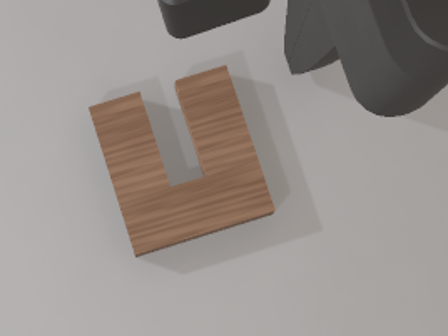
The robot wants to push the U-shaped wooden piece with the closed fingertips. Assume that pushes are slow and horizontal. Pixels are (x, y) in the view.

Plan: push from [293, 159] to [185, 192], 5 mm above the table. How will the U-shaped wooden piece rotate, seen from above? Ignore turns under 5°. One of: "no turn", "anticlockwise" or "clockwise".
clockwise
